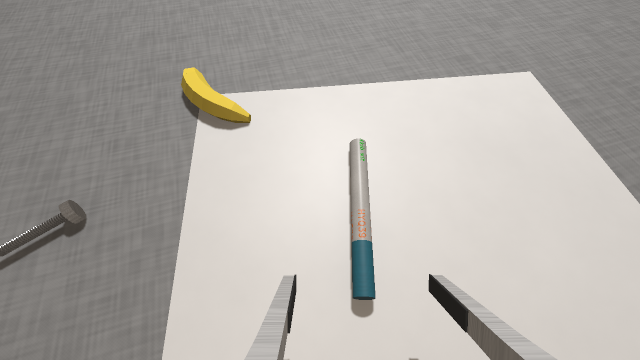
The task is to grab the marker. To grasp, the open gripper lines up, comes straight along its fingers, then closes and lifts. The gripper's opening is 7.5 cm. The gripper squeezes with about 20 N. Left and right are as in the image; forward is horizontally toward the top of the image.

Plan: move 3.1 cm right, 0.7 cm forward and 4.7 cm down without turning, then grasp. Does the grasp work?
Yes.

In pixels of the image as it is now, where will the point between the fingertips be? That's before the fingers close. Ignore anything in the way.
[395, 286]

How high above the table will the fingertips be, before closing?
0.7 cm
